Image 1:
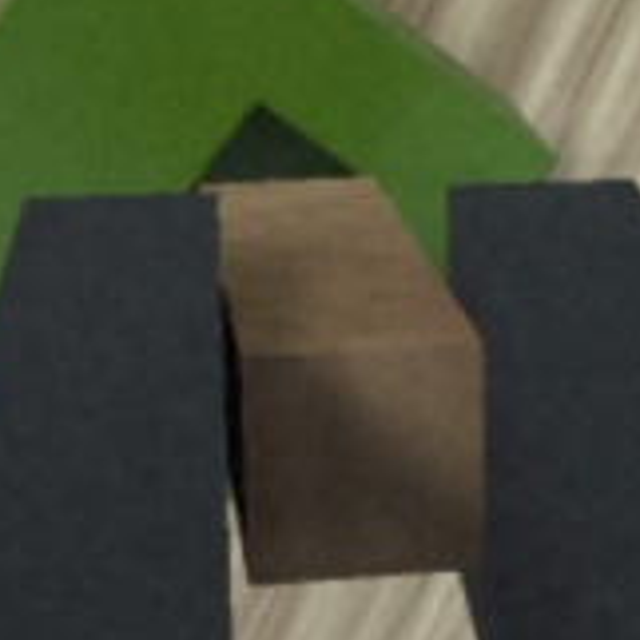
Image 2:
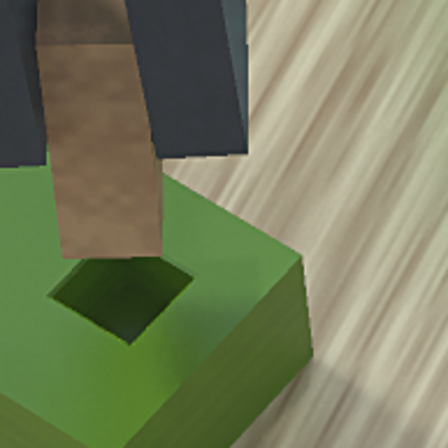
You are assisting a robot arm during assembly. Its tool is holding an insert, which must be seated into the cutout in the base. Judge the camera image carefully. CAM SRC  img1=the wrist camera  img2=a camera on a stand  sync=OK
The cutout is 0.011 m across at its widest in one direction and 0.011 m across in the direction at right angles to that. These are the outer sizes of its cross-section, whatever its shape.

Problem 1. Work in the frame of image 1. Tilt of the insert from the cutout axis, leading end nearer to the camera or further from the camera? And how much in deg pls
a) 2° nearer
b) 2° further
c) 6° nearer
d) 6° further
b
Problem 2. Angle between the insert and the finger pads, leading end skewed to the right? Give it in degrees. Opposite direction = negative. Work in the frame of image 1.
-3
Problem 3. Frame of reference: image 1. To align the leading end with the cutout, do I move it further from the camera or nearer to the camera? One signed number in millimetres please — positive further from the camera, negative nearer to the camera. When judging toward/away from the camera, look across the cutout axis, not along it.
0
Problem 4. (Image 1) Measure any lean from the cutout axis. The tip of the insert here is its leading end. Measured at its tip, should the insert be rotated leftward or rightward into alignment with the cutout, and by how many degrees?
Rightward, 2°
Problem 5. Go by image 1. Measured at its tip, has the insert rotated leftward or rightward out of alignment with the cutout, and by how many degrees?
Leftward, 2°
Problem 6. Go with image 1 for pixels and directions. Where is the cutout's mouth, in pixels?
(275, 214)
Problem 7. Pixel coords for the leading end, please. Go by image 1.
(289, 264)
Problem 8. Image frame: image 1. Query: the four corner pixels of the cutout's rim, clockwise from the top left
(259, 102), (389, 196), (291, 322), (160, 231)
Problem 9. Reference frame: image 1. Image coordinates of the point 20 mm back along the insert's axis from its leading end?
(327, 363)
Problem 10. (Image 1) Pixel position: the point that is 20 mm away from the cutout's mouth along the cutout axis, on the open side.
(296, 307)
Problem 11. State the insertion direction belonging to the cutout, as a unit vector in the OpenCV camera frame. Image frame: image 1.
[-0.12, -0.25, 0.96]
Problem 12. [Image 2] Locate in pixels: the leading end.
(113, 219)
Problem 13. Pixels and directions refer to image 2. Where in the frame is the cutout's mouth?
(123, 285)
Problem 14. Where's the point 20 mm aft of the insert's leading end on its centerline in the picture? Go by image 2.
(100, 98)
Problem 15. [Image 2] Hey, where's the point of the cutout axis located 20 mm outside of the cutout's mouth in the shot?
(104, 175)
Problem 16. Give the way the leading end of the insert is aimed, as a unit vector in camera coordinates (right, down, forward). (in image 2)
[-0.08, 0.61, 0.78]
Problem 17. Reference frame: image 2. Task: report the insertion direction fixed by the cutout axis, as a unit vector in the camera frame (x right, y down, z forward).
[-0.05, 0.58, 0.81]
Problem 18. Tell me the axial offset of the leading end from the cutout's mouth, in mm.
12
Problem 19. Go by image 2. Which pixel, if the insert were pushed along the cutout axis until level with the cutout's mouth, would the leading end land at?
(124, 284)
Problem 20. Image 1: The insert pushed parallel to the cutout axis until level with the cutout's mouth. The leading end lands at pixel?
(277, 212)
